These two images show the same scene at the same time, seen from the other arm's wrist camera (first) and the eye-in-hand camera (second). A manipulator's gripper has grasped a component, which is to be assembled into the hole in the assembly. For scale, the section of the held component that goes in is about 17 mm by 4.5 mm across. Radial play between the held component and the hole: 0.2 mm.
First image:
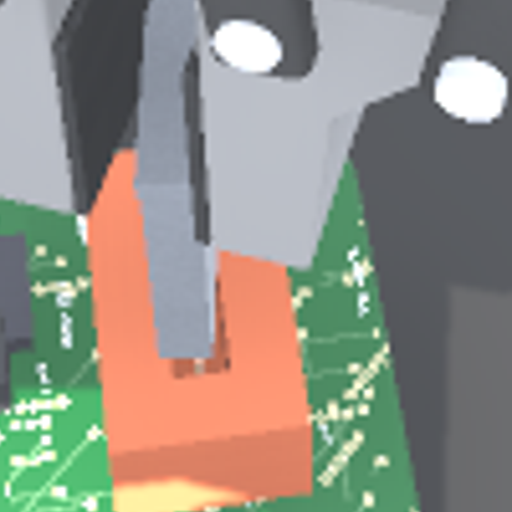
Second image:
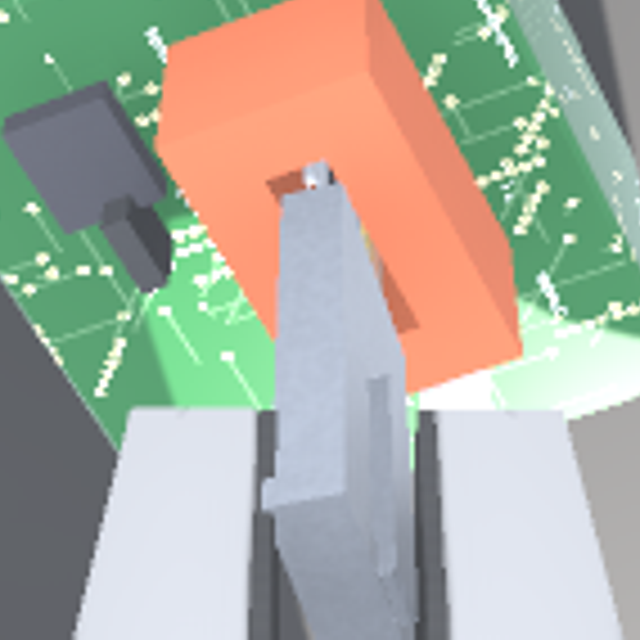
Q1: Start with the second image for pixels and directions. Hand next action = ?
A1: Turn the component 9 degrees counterclockwise, as seen from its back end. Then slide it straight in.

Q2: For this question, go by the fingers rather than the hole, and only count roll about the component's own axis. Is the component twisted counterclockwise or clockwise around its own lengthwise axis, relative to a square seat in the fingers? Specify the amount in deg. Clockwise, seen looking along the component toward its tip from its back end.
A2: counterclockwise, 16 degrees
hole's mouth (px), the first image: (190, 285)
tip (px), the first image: (190, 270)
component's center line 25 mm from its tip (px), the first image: (174, 95)
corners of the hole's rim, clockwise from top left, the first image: (152, 204), (207, 196), (230, 371), (173, 379)
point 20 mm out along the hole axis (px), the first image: (178, 149)
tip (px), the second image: (344, 275)
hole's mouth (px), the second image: (344, 255)
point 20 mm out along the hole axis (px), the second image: (346, 487)
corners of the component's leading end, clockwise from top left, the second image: (281, 192), (342, 178), (405, 354), (346, 366)
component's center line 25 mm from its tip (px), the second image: (346, 586)
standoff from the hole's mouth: 2.1 mm
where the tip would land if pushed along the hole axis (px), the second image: (344, 254)
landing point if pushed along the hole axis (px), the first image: (191, 284)
